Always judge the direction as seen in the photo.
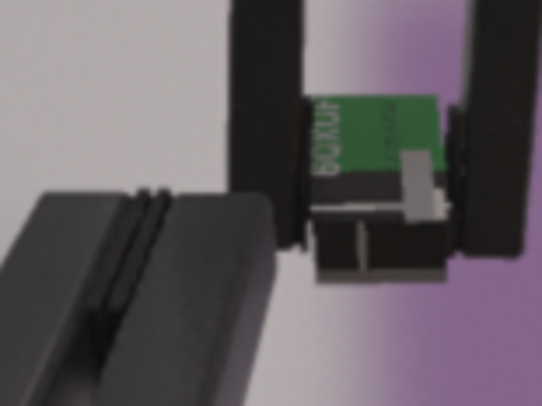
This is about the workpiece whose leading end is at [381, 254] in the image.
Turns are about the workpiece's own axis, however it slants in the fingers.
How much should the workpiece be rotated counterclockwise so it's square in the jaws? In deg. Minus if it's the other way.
-5
